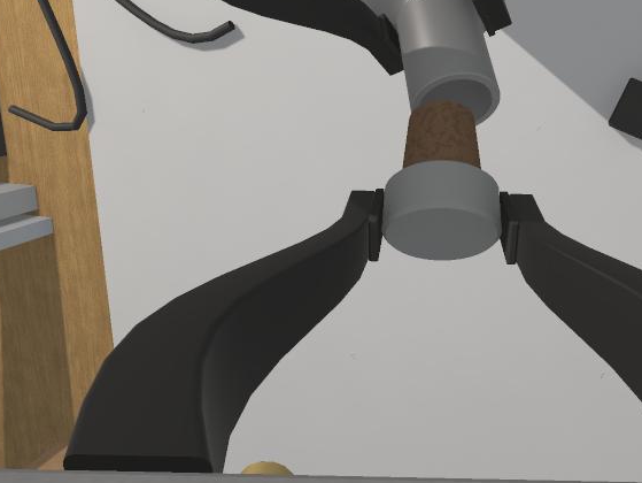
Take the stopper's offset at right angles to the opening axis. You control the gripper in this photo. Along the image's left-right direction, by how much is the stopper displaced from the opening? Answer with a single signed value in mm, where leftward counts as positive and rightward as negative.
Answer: +5 mm
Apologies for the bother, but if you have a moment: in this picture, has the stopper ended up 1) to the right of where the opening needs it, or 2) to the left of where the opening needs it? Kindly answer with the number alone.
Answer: 2
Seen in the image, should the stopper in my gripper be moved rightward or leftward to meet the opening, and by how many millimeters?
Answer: Rightward, 5 mm
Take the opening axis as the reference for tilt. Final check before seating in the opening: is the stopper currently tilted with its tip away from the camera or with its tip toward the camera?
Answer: It is tilted with its tip 2° away from the camera.
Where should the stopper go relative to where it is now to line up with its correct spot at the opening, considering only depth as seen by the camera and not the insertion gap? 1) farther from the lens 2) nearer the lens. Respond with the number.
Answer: 1
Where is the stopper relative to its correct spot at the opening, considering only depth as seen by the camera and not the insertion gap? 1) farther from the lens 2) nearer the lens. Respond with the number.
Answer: 2
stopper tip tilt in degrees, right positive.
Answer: 9
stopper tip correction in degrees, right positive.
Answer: -9
